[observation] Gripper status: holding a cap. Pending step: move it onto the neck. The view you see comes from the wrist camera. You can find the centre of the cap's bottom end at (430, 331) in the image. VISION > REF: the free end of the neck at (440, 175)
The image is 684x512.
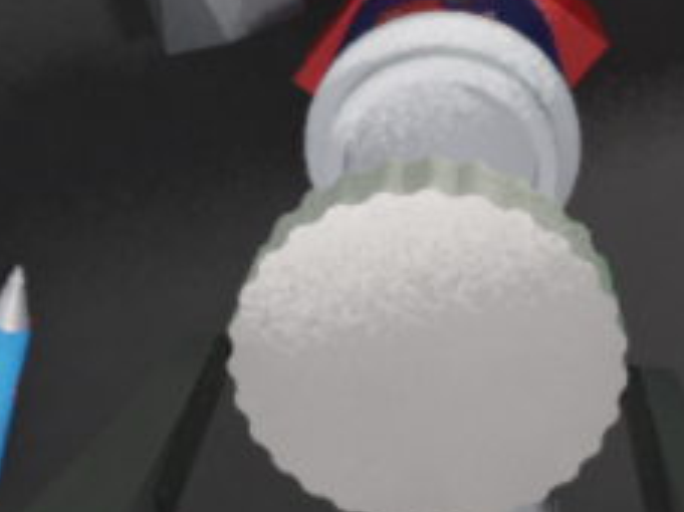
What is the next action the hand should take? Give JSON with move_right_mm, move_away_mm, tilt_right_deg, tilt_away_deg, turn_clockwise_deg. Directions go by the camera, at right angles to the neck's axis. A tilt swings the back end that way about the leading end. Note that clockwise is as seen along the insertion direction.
{"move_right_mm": -0.4, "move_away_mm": -0.4, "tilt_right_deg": 0, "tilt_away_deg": 0, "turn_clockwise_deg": 0}
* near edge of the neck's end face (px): (448, 64)
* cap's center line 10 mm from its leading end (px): (426, 369)
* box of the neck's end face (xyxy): [325, 63, 555, 278]
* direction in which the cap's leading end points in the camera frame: [0.07, -0.36, 0.93]
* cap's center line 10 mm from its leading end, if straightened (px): (427, 369)
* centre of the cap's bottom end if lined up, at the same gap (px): (427, 328)
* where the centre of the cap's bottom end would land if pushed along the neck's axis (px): (442, 177)
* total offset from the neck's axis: 0.5 mm
